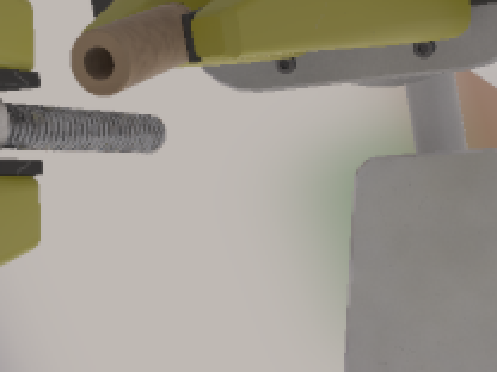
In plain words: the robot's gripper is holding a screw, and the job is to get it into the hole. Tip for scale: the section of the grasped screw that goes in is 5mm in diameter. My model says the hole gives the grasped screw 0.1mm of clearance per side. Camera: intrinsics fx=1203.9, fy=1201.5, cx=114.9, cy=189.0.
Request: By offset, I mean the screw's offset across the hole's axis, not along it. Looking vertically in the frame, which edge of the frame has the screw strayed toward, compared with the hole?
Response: The bottom edge
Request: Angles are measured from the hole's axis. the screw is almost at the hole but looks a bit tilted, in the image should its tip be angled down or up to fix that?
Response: its tip should be angled up.
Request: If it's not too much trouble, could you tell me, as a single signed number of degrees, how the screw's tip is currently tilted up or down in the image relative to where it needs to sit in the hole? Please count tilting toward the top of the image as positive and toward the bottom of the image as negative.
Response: -16°
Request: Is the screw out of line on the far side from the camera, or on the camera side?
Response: On the camera side, 18.3 mm.
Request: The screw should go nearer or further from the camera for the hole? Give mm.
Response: Further, 18.3 mm.
